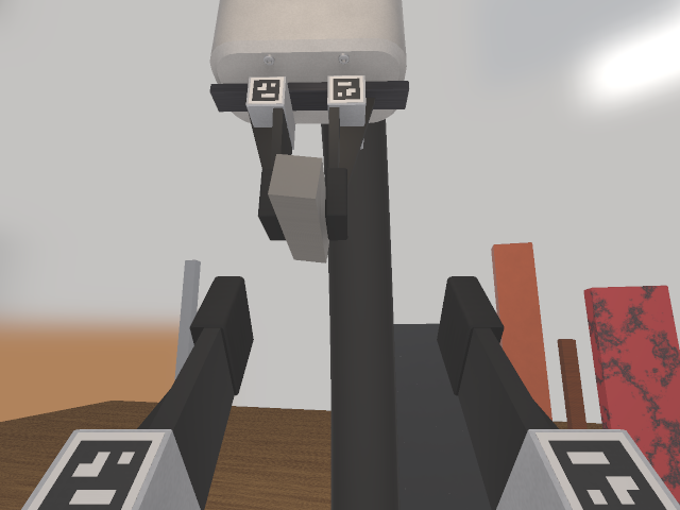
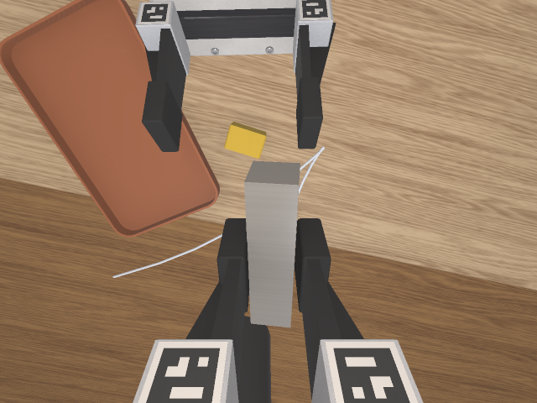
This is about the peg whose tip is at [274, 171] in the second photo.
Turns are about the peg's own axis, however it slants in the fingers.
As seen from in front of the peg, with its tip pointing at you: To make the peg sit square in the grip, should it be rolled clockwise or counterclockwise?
counterclockwise
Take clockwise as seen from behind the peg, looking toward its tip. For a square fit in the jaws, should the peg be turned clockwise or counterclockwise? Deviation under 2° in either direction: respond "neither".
clockwise
